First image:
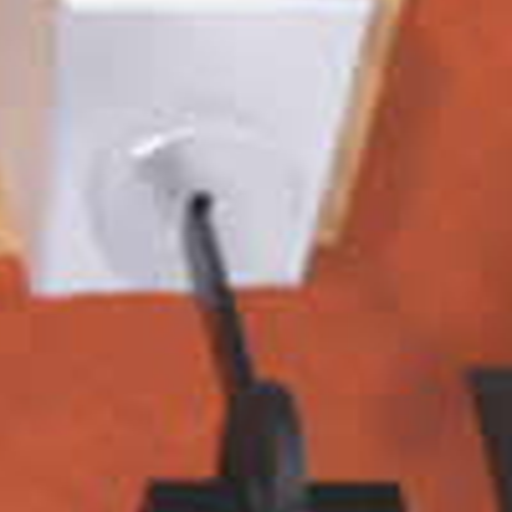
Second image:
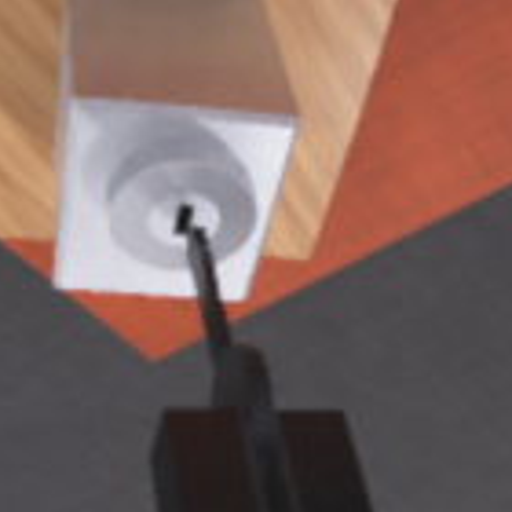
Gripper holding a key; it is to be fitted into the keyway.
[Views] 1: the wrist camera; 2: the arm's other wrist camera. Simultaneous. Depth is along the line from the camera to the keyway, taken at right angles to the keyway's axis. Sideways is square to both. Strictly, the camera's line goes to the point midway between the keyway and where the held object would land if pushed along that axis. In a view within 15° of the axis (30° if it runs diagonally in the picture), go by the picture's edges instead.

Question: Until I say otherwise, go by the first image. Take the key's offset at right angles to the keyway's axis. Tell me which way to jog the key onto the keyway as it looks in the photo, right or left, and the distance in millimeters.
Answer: Right, 1.2 millimeters
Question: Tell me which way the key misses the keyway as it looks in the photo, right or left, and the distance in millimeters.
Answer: Left, 1.2 millimeters
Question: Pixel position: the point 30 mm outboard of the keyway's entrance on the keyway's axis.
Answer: (269, 380)
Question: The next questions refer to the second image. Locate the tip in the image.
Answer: (192, 229)
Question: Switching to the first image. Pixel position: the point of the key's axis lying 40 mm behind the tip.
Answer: (255, 466)
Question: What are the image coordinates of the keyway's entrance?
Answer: (198, 214)
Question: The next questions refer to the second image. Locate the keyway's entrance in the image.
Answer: (183, 220)
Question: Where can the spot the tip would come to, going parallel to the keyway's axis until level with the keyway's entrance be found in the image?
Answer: (192, 223)
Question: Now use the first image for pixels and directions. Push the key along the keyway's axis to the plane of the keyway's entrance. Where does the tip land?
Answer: (187, 210)
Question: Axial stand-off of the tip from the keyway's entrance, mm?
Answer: 1.7 mm
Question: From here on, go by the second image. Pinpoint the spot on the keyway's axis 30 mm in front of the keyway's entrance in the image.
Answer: (198, 350)
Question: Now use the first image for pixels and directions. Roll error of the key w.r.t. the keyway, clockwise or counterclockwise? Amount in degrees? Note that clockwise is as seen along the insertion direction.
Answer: Hard to tell from this view: somewhere between 14° clockwise and 16° counterclockwise. A closer look or another angle would help.
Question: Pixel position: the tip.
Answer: (190, 218)
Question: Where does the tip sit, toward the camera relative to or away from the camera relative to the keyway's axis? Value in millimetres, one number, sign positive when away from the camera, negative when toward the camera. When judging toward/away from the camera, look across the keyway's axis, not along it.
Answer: -1.3
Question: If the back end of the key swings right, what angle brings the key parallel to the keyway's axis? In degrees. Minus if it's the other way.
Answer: 5
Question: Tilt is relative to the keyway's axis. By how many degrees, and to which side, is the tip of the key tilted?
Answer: 5° to the right
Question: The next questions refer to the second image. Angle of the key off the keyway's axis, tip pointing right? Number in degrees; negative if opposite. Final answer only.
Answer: -5
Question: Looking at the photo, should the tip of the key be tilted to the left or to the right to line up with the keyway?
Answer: To the right.
